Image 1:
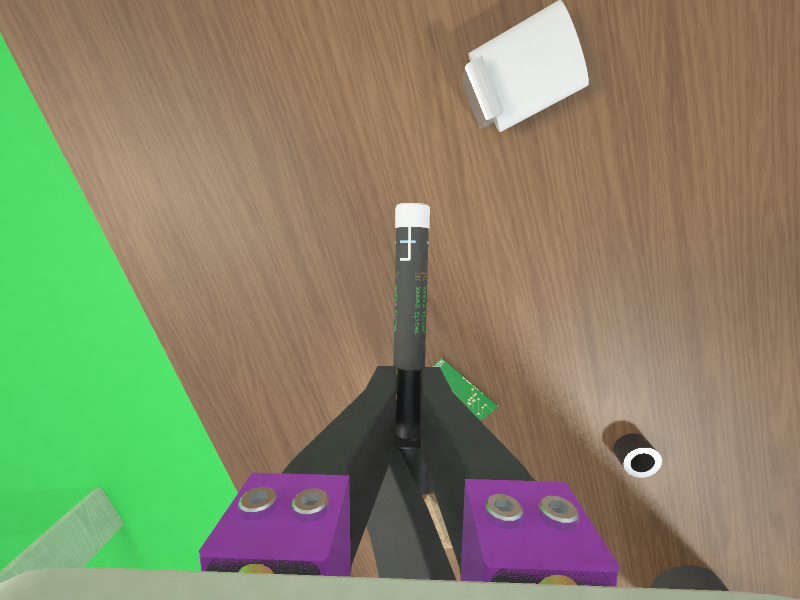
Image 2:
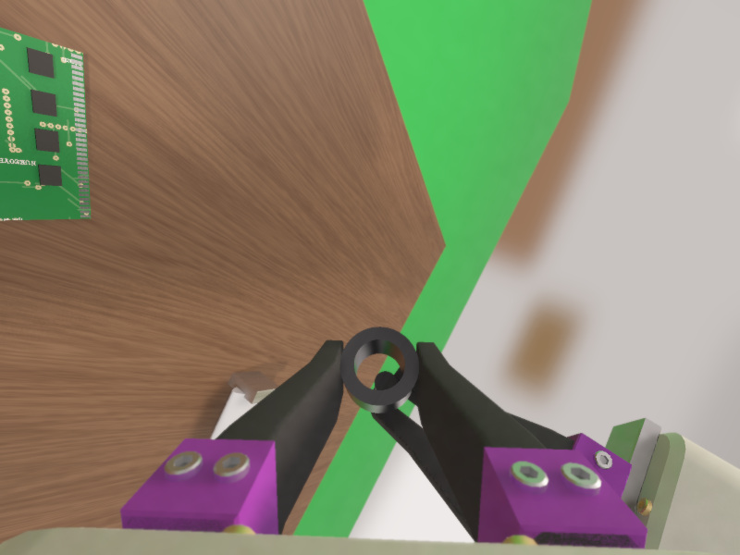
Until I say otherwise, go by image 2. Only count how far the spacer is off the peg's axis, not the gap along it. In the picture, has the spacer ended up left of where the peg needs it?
Yes

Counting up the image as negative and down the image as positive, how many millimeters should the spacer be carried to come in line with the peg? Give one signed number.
+2.4 mm

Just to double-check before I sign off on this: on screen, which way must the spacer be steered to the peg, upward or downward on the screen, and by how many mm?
Downward, 2.4 mm

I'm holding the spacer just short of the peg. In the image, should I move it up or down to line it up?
down
